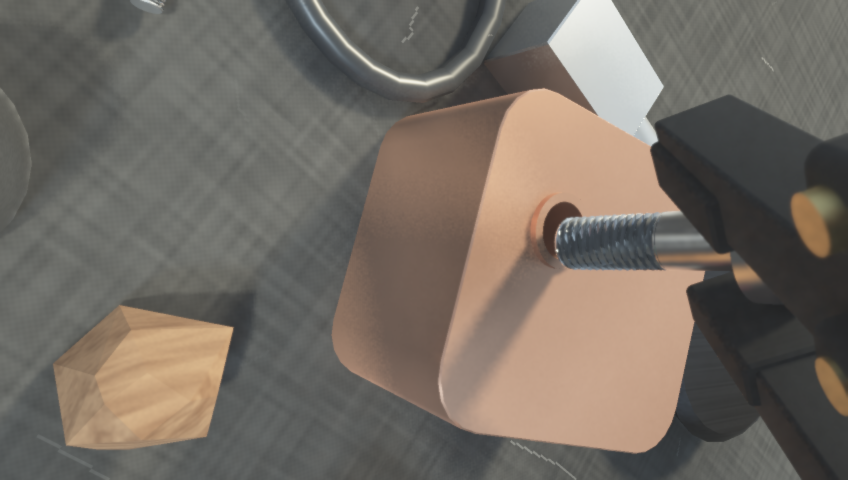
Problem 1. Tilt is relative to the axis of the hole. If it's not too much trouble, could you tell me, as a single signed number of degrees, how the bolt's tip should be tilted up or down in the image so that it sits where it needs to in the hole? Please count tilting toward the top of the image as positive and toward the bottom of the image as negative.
+5°

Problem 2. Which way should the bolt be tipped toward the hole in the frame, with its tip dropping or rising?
rising

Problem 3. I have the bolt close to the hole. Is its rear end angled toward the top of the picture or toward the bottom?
Top

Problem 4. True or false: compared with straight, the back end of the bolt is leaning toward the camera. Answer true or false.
false

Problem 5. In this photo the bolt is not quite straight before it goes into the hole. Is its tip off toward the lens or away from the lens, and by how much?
Toward the lens, 6°

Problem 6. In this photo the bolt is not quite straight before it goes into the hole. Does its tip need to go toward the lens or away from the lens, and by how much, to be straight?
Away from the lens, 6°

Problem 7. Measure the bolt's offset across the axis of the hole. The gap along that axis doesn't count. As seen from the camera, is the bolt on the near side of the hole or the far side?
near

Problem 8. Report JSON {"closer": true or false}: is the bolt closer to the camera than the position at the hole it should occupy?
{"closer": true}

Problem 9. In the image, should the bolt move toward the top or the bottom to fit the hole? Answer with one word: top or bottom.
top
